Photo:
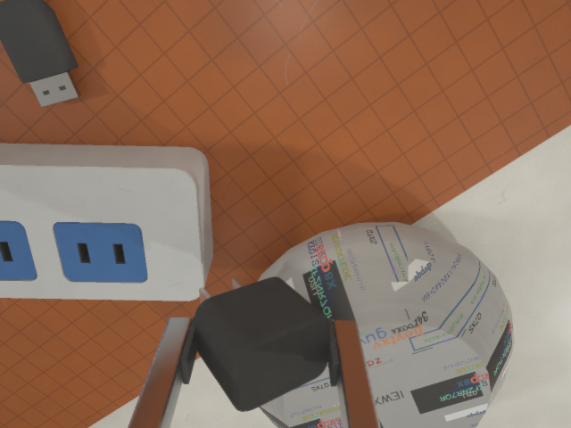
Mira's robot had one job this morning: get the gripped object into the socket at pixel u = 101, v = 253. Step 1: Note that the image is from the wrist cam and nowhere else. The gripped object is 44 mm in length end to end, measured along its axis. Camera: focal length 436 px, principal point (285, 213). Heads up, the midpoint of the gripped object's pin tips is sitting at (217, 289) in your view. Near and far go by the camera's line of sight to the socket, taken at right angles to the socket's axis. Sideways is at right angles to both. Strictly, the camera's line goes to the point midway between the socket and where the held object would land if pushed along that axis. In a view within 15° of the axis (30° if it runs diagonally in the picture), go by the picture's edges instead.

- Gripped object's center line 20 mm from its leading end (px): (244, 319)
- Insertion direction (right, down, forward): [0.00, -0.43, 0.90]
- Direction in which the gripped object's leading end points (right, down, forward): [-0.55, -0.34, 0.77]
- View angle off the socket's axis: 38°
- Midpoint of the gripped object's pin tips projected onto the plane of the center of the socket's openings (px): (221, 276)
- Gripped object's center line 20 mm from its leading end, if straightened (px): (208, 327)
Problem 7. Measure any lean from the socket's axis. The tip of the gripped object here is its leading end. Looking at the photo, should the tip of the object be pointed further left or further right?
It should be pointed further right.
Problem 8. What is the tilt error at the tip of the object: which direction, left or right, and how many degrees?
Left, 28°
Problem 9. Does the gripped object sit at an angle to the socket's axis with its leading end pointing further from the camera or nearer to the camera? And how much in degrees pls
18° further
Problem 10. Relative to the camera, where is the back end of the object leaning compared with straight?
Toward the camera
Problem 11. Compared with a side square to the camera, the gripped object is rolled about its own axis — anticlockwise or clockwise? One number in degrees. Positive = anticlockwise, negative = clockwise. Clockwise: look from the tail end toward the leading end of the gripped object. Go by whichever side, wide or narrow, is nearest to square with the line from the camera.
-31
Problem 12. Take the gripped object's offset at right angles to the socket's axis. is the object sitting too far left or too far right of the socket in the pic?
too far right
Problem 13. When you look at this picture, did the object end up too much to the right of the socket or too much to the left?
right
